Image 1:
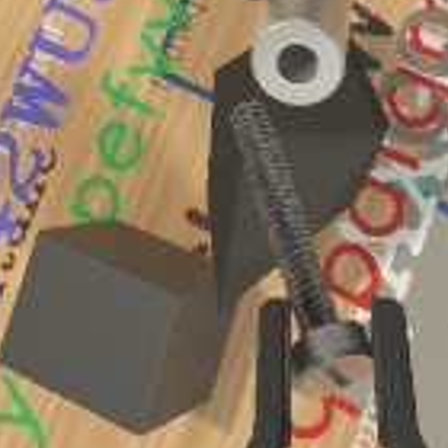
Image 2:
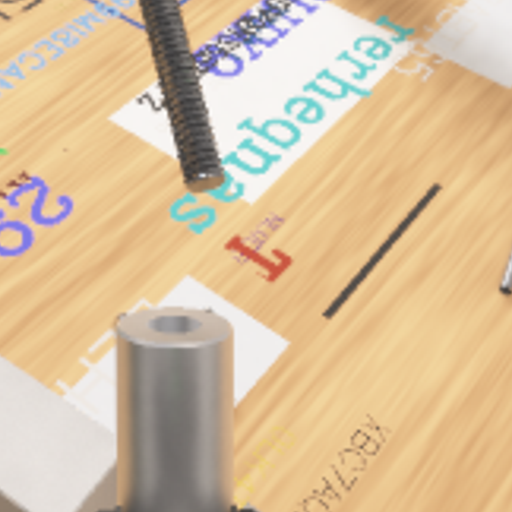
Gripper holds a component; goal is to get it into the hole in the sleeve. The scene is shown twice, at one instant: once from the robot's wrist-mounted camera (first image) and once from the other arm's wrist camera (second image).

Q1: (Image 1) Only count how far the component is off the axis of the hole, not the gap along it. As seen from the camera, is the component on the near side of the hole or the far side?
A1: near

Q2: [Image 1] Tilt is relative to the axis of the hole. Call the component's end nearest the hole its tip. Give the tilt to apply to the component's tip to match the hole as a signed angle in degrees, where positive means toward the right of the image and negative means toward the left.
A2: +27.9°

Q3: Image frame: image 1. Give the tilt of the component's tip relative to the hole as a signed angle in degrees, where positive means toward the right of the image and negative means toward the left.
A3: -27.9°

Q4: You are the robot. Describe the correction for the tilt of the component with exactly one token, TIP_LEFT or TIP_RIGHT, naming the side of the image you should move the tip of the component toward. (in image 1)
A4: TIP_RIGHT

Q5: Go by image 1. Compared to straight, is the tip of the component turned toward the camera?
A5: Yes

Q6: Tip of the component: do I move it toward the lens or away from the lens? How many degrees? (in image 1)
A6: Away from the lens, 20.2°

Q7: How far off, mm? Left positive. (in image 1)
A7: 5.2 mm
